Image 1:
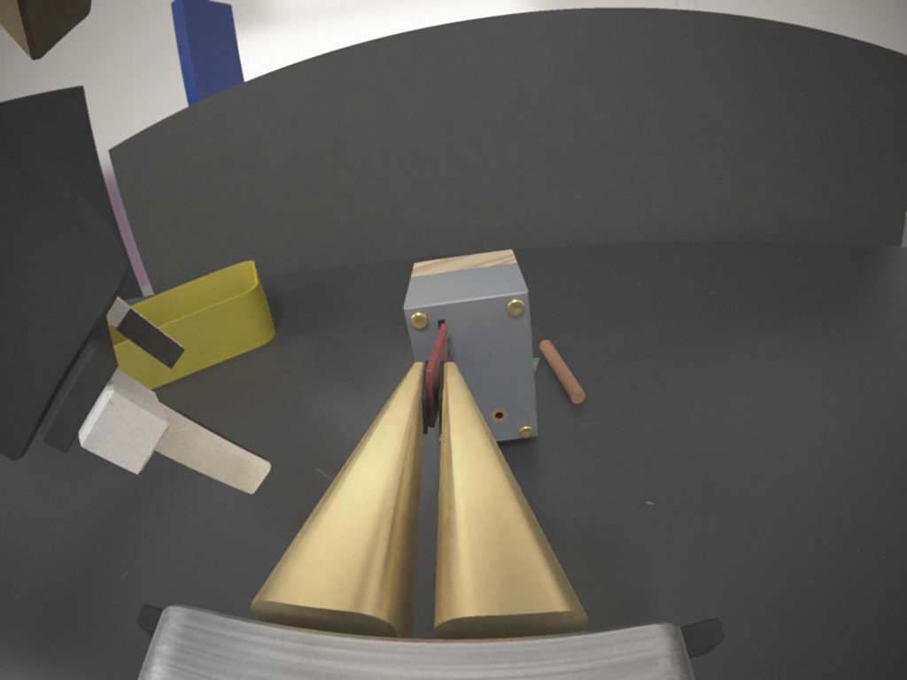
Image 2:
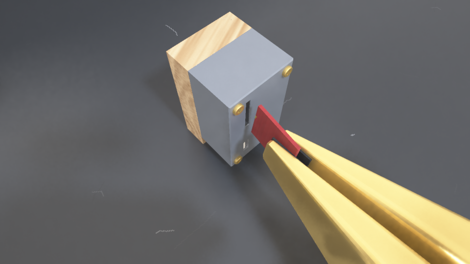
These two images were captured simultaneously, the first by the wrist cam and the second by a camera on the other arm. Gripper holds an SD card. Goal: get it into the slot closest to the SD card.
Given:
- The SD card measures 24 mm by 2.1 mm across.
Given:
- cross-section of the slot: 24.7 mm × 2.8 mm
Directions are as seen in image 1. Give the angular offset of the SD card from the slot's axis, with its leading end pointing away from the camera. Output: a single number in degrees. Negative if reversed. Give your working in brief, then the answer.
Leading end at x=445, y=350
30 mm back along its center line: x=431, y=397
If it were straight, that would be at x=443, y=396
The difference has a component of 1.3 px farther from the camera
At about 2.4 px/mm, that's 1.3 / 2.4 = 0.5 mm
Its tail end leans asin(0.5 / 30) = 1° that way, so its leading end points closer to the camera
=> -1

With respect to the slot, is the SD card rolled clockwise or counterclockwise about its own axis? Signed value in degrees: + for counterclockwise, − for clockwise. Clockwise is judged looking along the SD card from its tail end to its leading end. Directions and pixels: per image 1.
-9

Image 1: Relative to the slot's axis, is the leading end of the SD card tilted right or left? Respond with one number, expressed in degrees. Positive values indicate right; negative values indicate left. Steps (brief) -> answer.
Leading end at x=445, y=350
30 mm back along its center line: x=431, y=397
If it were straight, that would be at x=443, y=396
The difference has a component of 12.1 px left
At about 3.01 px/mm, that's 12.1 / 3.01 = 4.0 mm
Its tail end leans asin(4.0 / 30) = 8° that way, so its leading end points right
=> 8

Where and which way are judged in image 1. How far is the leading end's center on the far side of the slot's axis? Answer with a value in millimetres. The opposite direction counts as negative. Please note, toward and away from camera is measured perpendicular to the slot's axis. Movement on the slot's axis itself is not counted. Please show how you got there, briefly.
Image 1: leading end at x=445, y=350, slot at x=446, y=347
Image 2: leading end at x=255, y=118, slot at x=247, y=114
Let g be the gap along the axis, d the offset away from image 1's camera, and s the offset to the right in image 1
s ≈ -0.3 mm
In image 1 it looks 1.2 mm out along the axis: 0.51 g + 0.86 d = 1.2
In image 2 it looks 5.0 mm out along the axis: 0.93 g + 0.3 d + 0.22 s = 5.0
Solving: g = 6.2 mm, d = -2.3 mm
=> -2.3
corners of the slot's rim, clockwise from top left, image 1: x=437, y=320, x=444, y=320, x=454, y=372, x=447, y=373
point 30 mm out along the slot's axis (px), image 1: x=444, y=391
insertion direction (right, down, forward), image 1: [0.00, -0.49, 0.87]
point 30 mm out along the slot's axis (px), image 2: x=286, y=148
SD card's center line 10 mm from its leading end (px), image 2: x=266, y=131
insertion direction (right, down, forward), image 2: [-0.68, -0.64, 0.37]
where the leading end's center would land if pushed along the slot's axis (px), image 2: x=247, y=111
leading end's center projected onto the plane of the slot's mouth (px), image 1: x=445, y=342

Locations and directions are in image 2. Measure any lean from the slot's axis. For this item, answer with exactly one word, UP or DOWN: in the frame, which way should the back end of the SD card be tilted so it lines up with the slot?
UP

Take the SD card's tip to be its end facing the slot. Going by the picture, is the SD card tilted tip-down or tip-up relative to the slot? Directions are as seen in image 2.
tip-up

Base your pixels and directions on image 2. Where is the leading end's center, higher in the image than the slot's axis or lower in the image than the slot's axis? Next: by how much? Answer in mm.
1.1 mm higher

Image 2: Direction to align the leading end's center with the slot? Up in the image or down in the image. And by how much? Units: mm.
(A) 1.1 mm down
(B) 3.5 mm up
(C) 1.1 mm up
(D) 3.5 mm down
A
